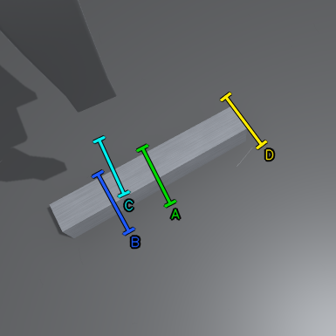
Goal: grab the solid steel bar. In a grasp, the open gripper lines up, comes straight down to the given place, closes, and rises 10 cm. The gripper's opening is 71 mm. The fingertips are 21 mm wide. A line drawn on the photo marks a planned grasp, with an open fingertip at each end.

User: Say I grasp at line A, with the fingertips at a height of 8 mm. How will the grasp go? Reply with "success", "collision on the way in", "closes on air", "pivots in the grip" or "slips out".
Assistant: success
